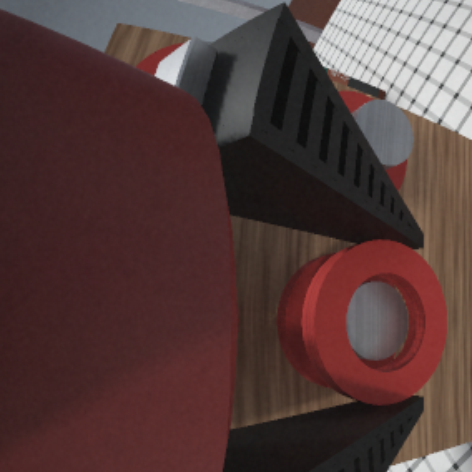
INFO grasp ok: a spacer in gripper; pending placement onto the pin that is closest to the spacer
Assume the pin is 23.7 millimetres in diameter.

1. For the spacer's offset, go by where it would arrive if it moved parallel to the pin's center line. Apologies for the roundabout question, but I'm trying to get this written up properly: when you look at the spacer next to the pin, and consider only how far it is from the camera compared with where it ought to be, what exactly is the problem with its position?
It's too close to the camera

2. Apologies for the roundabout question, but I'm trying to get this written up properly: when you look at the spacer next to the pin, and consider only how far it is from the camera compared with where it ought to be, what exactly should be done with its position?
Move it farther from the camera

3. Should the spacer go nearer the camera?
No
